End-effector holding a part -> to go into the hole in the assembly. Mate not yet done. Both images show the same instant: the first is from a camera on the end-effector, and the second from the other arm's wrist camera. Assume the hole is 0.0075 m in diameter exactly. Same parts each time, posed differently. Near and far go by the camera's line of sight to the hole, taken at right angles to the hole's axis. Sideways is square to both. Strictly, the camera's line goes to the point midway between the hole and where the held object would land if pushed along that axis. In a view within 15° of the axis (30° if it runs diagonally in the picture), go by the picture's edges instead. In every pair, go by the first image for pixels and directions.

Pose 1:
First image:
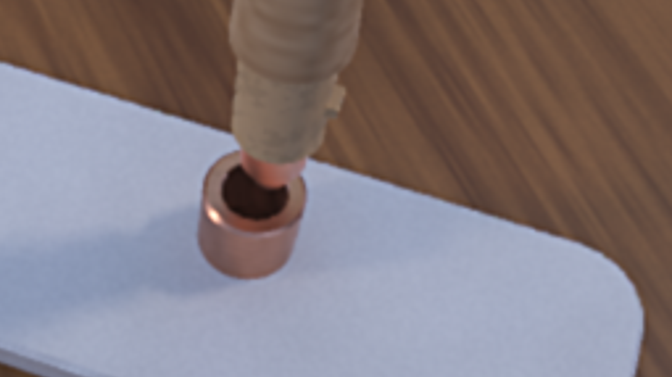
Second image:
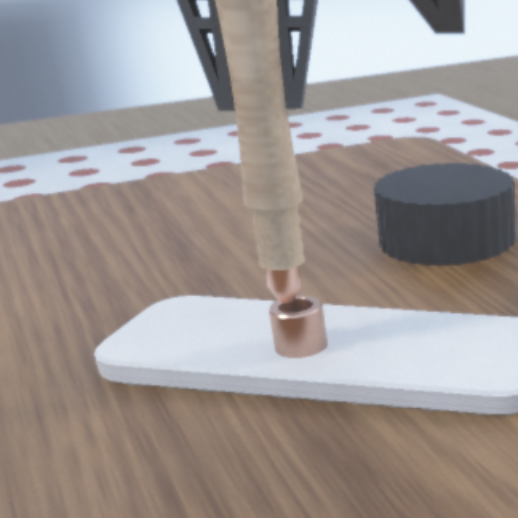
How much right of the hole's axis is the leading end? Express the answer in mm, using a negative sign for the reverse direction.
1.3

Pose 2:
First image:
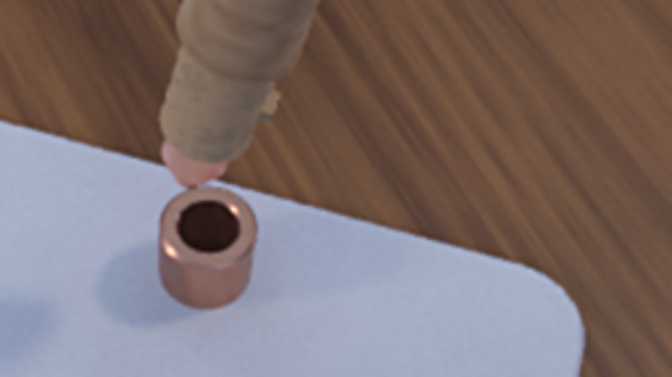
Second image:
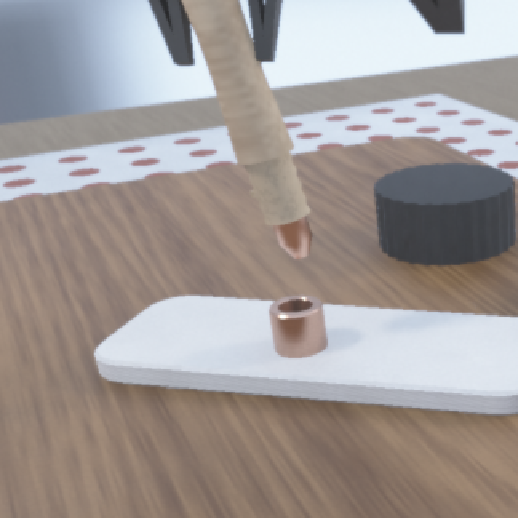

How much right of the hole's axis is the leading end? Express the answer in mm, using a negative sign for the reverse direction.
-2.8

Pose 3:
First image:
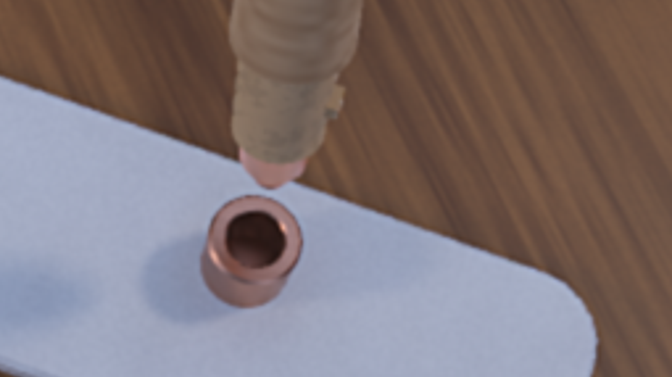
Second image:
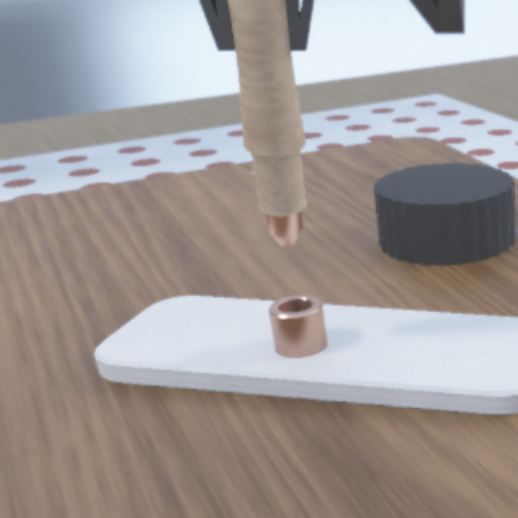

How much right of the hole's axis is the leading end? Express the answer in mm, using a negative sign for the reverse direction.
-1.0

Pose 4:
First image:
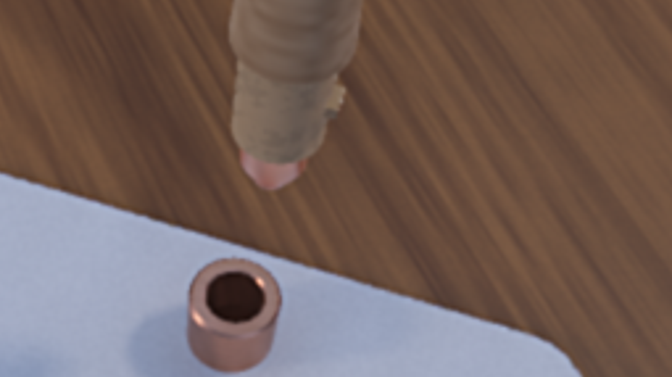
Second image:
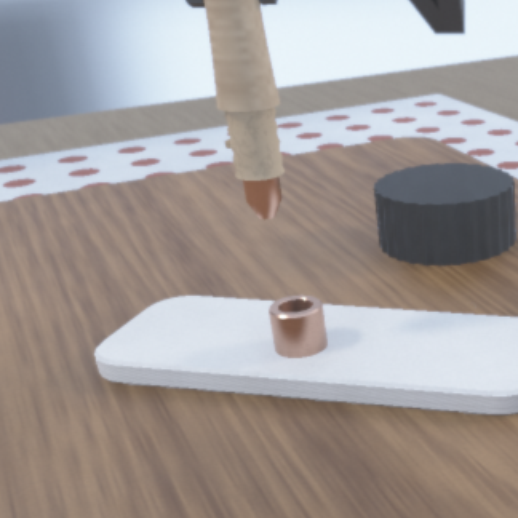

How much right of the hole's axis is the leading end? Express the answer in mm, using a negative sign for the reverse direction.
2.0

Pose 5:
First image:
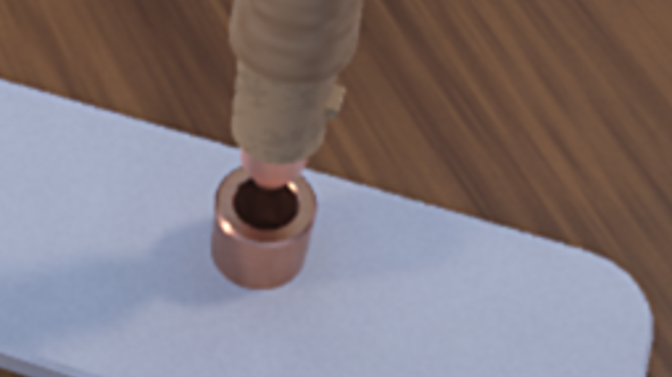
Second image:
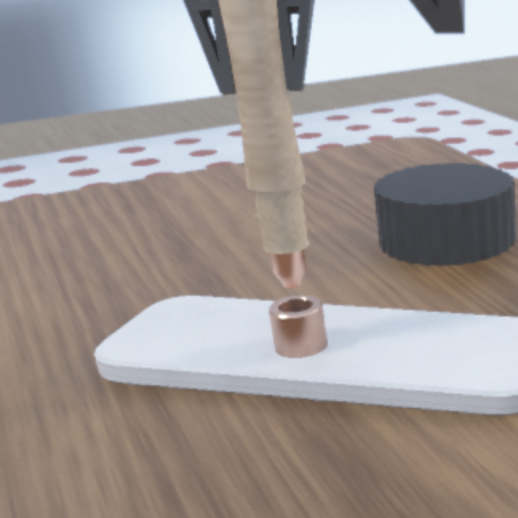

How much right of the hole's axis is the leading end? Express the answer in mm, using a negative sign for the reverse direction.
0.0
